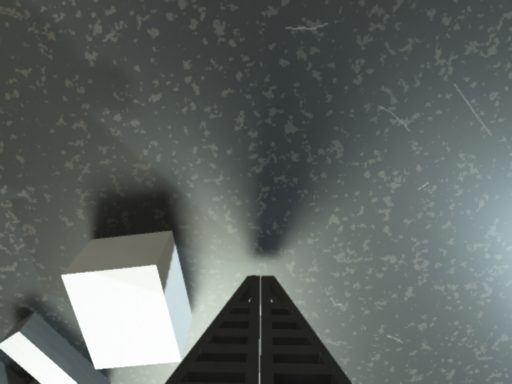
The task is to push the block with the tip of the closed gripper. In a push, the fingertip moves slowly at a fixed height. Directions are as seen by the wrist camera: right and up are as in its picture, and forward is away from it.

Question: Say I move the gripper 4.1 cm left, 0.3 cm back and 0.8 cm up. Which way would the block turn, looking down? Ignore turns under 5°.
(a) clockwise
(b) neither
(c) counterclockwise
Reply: c

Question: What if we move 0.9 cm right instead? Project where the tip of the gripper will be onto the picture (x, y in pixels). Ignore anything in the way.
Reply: (288, 280)

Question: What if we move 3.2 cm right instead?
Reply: (358, 280)
